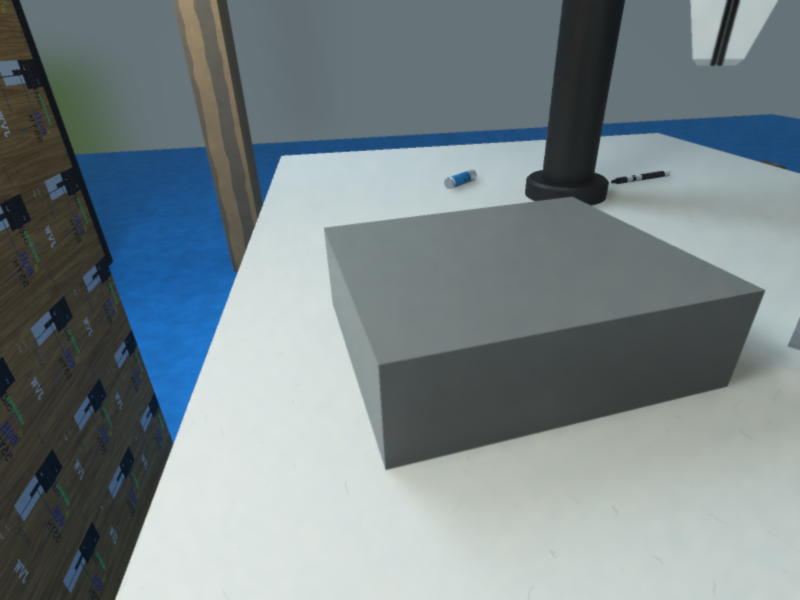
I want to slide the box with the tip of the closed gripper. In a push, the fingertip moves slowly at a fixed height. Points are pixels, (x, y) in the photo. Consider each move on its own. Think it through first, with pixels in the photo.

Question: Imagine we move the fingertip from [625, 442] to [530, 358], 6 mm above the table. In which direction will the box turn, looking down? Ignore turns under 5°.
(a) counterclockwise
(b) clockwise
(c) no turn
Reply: Center of mass: [503, 298]
Looking along the push, its line passes 1 mm left of the center of mass.
That leaves almost no lever to turn it.
Answer: c

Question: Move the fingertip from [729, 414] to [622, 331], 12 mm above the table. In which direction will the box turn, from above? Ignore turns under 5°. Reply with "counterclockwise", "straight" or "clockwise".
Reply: Center of mass: [503, 298]
Looking along the push, its line passes 62 mm right of the center of mass.
Pushing on the right turns it counterclockwise.
Answer: counterclockwise

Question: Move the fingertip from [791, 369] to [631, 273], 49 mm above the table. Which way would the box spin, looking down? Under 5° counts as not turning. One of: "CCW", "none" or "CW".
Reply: Center of mass: [503, 298]
Looking along the push, its line passes 61 mm right of the center of mass.
Pushing on the right turns it counterclockwise.
Answer: CCW

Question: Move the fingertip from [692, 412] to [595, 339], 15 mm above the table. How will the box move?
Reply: Center of mass: [503, 298]
Looking along the push, its line passes 36 mm right of the center of mass.
Pushing on the right turns it counterclockwise.
Answer: It slides, and turns counterclockwise by about 15° (seen from above).

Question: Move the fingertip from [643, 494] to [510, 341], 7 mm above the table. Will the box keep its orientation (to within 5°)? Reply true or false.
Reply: Center of mass: [503, 298]
The line of the push goes through the center of mass.
That leaves almost no lever to turn it.
Answer: true
